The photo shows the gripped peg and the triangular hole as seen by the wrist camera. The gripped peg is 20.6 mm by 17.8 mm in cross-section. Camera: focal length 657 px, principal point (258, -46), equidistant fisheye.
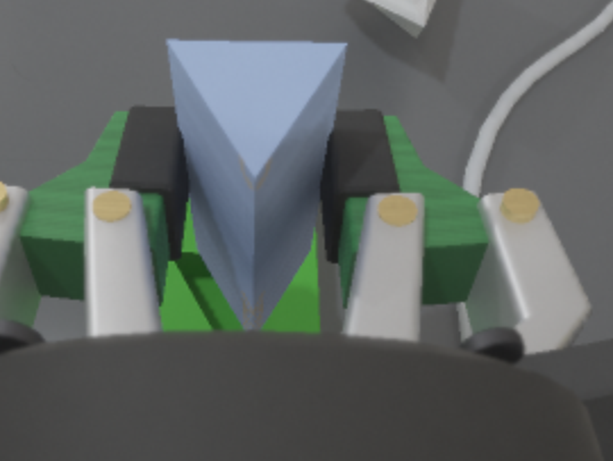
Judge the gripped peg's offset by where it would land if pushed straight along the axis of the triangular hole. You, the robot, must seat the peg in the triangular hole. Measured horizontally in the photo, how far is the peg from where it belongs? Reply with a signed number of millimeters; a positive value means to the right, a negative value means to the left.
+5.2 mm
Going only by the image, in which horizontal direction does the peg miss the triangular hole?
Rightward
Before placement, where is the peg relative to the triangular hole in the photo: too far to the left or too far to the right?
It's too far to the right.
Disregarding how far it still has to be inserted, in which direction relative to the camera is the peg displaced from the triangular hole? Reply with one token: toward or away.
toward
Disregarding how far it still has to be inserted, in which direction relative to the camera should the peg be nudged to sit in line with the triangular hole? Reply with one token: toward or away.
away
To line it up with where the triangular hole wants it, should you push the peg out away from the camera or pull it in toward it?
Push out
